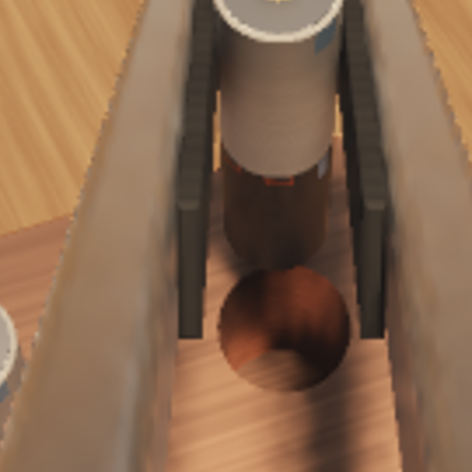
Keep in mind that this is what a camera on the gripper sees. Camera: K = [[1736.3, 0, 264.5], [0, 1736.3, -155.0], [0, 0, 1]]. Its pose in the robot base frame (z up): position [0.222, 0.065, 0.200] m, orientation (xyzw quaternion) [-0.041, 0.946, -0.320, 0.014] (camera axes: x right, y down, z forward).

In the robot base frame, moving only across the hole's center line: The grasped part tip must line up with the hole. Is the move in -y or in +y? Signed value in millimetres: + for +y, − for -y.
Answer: 8
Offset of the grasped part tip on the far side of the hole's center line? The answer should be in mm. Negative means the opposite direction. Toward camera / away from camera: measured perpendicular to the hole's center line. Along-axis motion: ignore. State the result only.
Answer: 8
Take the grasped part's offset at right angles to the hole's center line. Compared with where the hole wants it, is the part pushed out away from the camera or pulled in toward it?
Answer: Pushed out
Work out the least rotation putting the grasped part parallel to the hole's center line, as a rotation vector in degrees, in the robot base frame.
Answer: [0, 0, 0]
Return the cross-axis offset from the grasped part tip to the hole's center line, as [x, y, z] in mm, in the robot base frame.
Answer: [-1.5, 7.7, 0.0]
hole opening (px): x=284, y=327
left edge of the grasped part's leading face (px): x=225, y=222
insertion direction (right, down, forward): [0.00, 0.61, 0.79]
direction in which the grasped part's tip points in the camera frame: [0.00, 0.61, 0.79]
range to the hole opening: 18.1 cm
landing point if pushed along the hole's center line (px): x=275, y=253
